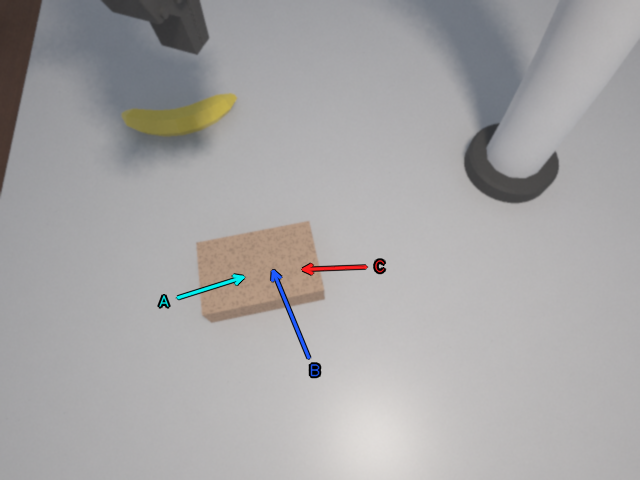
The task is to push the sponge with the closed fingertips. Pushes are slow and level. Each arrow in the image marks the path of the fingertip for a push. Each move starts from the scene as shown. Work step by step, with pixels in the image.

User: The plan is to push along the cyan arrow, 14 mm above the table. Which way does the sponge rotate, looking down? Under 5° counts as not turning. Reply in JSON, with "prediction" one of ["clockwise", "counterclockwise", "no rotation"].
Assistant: Center of mass: (260, 271)
Path: (178, 297) to (242, 277)
The line of the push goes through the center of mass.
That leaves almost no lever to turn it.
Answer: {"prediction": "no rotation"}

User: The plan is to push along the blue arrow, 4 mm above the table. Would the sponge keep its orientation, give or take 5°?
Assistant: Center of mass: (260, 271)
Path: (308, 357) to (273, 271)
Looking along the push, its line passes 10 mm right of the center of mass.
Pushing on the right turns it counterclockwise.
Answer: No
